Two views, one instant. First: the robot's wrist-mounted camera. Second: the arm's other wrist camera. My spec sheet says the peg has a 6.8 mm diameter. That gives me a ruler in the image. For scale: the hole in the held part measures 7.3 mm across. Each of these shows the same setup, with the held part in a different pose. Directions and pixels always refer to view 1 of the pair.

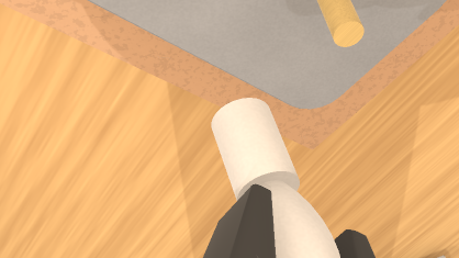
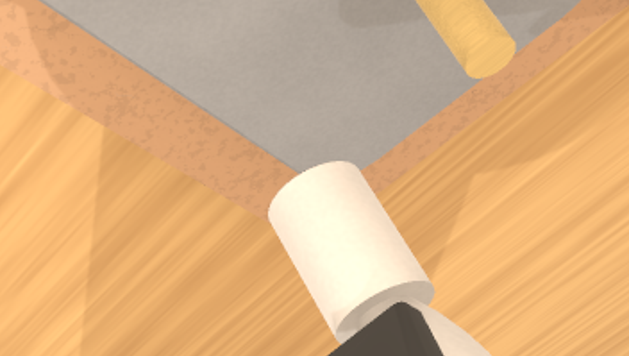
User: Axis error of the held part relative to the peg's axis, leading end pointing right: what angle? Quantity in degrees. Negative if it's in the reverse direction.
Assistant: -4

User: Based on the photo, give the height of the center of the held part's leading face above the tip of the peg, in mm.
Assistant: 7.9

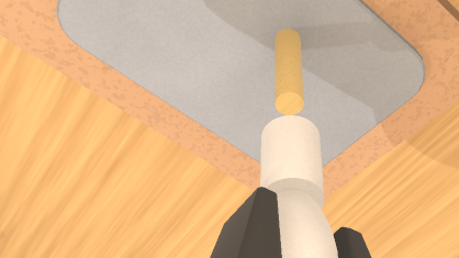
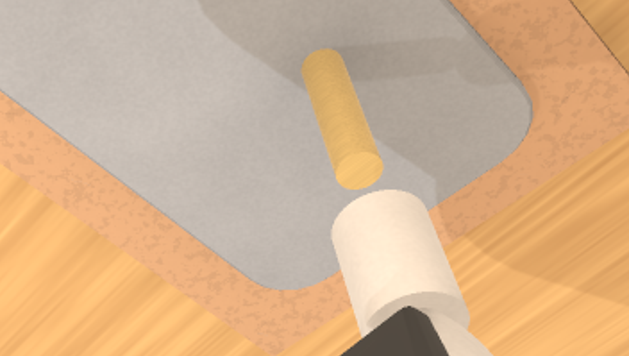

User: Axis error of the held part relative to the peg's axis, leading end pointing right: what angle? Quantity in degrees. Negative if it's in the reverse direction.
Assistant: 0

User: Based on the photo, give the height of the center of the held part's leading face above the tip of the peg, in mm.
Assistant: 12.0
